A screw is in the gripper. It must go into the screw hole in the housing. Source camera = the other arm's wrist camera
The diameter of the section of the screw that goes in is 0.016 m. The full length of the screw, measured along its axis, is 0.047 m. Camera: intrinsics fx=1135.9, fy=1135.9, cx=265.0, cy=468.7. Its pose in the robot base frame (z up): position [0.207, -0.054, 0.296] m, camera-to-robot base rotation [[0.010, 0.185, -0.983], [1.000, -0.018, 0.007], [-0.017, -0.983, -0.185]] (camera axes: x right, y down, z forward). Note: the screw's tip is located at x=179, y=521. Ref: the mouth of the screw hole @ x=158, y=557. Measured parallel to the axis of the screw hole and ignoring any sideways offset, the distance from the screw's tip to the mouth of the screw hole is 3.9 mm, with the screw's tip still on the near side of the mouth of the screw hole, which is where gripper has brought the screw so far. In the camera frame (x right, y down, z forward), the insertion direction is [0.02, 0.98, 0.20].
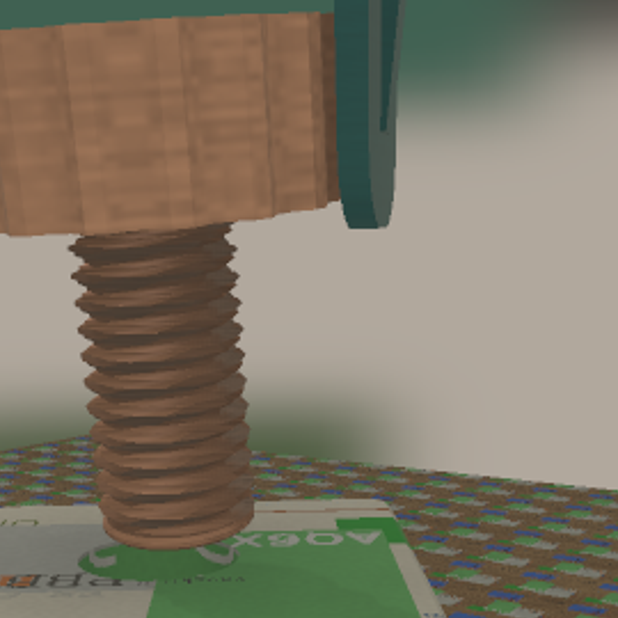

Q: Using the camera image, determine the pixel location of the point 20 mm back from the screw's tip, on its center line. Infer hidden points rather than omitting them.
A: x=160, y=328
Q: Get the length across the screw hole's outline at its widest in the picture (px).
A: 161
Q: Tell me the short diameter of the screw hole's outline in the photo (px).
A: 44
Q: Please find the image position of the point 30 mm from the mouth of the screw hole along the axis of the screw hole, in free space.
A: x=146, y=261
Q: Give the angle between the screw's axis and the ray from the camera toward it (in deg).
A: 68
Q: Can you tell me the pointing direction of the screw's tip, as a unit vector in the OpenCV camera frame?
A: [0.06, 0.94, 0.34]
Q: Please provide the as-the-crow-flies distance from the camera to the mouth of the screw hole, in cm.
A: 11.8 cm
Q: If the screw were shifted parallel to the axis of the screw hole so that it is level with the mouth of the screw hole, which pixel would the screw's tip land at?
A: x=180, y=558
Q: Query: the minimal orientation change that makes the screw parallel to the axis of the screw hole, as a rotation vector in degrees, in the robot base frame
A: [-3, -8, 0]
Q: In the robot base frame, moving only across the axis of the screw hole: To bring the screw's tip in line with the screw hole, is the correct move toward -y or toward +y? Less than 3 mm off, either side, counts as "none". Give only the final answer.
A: none
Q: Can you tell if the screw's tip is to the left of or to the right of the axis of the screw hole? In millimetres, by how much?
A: 2.2 mm right
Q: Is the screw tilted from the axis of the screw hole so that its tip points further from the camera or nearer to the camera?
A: further
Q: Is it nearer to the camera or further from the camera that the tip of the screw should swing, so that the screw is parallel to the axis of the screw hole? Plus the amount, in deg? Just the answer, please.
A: 8° nearer
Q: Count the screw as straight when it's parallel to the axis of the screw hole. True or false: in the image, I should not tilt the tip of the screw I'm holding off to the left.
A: False
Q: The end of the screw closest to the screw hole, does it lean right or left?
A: It leans right.
